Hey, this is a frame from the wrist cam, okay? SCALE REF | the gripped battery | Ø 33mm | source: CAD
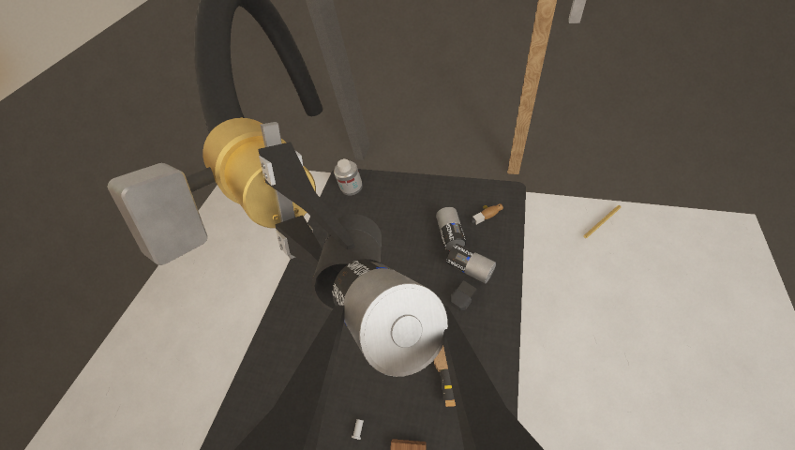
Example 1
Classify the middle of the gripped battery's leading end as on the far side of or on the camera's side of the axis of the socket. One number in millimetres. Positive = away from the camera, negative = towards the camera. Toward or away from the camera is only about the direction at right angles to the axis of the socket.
-13.0
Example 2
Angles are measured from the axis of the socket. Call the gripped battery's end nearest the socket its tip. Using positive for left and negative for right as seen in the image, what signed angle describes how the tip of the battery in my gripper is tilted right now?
14°
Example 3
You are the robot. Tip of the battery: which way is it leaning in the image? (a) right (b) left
b
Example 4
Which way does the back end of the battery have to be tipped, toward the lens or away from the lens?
Away from the lens
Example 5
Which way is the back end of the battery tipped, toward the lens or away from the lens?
Toward the lens
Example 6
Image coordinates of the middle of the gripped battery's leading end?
(364, 290)
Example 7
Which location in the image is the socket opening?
(345, 288)
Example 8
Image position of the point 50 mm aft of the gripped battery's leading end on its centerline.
(395, 320)
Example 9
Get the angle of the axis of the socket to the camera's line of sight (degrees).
40°
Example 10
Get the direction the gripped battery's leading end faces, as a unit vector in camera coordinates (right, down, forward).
[-0.33, -0.05, 0.94]
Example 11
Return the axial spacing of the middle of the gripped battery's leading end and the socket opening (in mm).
14.7 mm
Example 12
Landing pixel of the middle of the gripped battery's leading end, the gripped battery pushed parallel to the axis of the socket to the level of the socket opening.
(366, 273)
